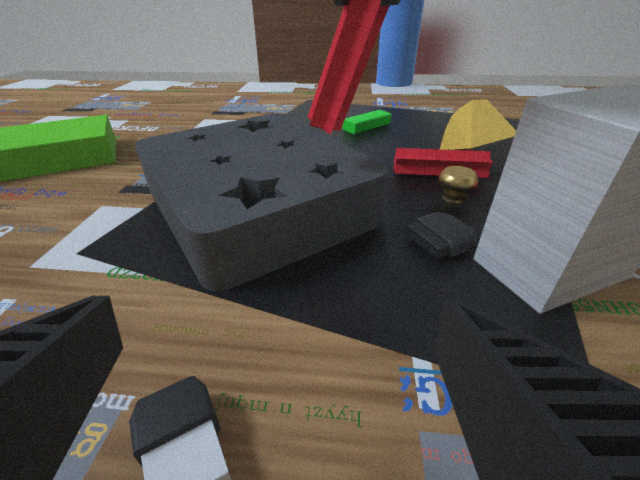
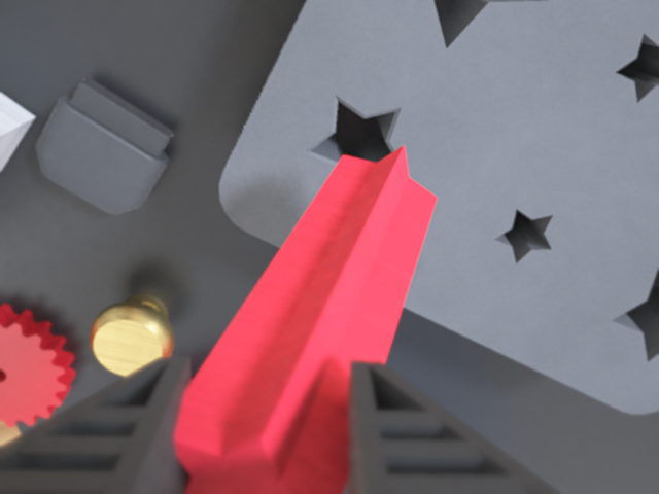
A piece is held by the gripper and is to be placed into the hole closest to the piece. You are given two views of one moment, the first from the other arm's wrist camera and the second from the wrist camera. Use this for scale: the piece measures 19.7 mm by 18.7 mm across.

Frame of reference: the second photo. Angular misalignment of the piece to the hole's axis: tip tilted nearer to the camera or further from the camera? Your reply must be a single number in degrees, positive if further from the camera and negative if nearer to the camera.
-3

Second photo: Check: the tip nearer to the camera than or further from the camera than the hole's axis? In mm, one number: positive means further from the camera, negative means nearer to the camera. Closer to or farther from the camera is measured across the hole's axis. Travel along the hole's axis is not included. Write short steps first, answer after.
The second photo: tip at [384, 188], hole at [358, 145]
The first photo: tip at [322, 126], hole at [326, 169]
Let g be the gap along the axis, d the offset away from the second photo's camera, and s the offset to the right in the second photo
s ≈ 3.0 mm
In the second photo it looks 9.1 mm out along the axis: 0.28 g + 0.96 d - 0.04 s = 9.1
In the first photo it looks 23.2 mm out along the axis: 0.91 g + 0.41 d + 0.08 s = 23.2
Solving: g = 24.1 mm, d = 2.6 mm
Answer: +2.6

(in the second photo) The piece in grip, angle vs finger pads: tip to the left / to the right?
Right

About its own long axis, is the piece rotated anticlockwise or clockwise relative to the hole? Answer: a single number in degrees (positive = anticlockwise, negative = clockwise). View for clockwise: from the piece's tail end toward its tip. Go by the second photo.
+27

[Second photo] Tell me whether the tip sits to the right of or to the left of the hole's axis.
Right

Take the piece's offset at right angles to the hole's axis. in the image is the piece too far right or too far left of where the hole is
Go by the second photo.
too far right

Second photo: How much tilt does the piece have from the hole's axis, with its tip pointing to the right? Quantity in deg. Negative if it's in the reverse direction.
+19

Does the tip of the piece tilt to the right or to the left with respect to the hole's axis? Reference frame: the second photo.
Right
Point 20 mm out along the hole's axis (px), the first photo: [327, 135]
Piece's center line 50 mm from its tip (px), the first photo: [359, 25]
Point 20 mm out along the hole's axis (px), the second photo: [364, 173]
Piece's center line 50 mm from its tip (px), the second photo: [300, 364]
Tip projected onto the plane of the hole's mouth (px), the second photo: [374, 153]
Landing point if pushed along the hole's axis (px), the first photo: [322, 166]
